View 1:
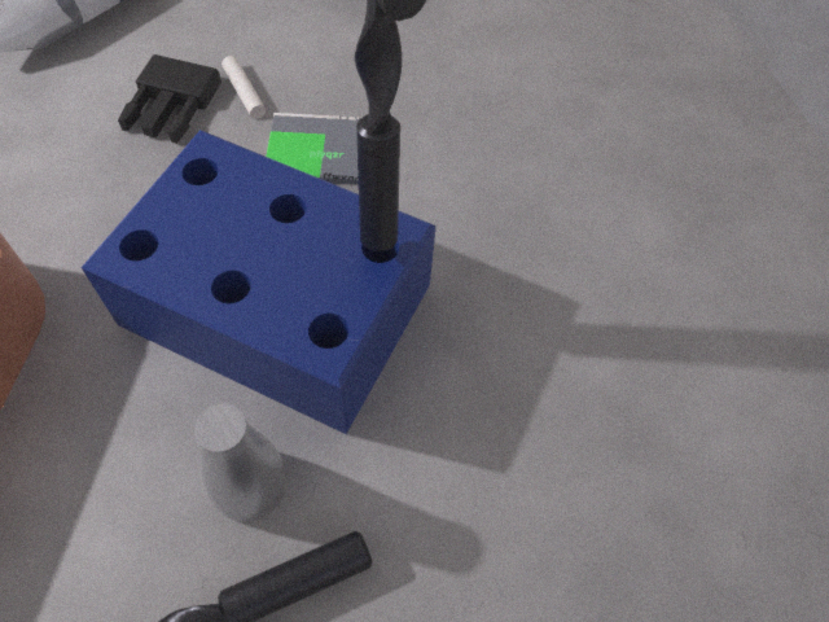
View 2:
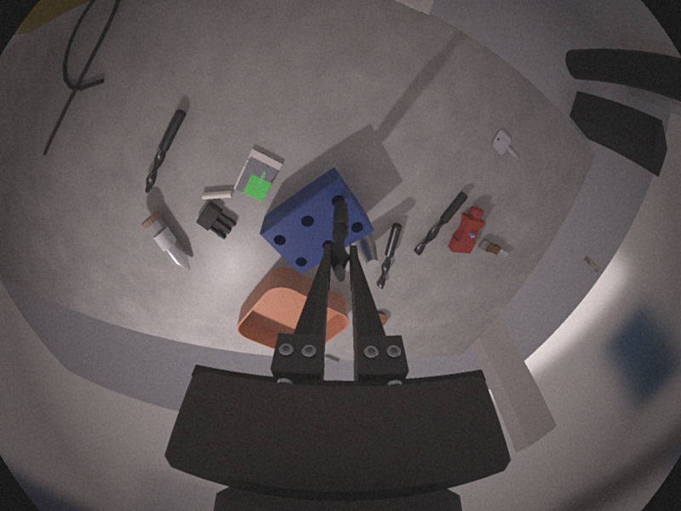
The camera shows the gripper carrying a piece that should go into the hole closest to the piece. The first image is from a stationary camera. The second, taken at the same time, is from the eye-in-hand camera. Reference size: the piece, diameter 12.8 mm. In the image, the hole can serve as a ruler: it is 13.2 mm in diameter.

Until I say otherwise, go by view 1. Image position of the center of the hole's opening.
[380, 247]

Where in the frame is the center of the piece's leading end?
[379, 240]

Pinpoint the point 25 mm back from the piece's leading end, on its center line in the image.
[378, 183]

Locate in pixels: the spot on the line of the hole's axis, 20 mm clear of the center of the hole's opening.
[380, 211]

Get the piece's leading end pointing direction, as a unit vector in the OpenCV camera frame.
[-0.03, 0.62, 0.78]

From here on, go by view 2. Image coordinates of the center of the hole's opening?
[338, 201]

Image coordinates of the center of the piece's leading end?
[340, 205]

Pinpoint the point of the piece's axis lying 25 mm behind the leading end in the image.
[340, 216]

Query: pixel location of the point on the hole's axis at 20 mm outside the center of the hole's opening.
[340, 210]

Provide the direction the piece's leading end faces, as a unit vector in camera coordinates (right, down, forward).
[0.01, -0.54, 0.84]

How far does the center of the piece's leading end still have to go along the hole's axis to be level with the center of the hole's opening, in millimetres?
7.4 mm

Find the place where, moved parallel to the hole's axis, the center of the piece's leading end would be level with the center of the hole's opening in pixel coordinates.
[340, 202]

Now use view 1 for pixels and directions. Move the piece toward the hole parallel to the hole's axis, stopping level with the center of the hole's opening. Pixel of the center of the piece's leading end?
[379, 252]

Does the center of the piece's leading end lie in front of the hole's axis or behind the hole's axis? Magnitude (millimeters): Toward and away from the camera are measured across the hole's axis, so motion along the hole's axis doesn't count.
2.2 mm in front

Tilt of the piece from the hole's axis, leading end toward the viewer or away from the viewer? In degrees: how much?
8° toward

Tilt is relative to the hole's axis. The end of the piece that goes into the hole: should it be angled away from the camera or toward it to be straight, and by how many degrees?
Away from the camera, 8°

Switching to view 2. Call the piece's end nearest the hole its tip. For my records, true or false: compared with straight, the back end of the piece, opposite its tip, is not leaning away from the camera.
True
